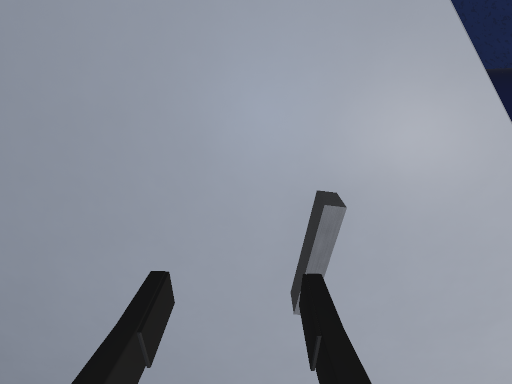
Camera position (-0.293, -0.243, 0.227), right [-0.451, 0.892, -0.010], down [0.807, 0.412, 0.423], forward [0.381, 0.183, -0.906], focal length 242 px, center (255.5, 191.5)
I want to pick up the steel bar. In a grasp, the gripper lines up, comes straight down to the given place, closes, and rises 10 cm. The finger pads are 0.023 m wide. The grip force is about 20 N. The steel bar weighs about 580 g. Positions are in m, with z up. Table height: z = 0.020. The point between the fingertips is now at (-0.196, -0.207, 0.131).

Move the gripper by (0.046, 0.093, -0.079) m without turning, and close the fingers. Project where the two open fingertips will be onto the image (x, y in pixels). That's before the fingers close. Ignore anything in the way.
(274, 287) and (344, 288)

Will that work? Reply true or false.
false
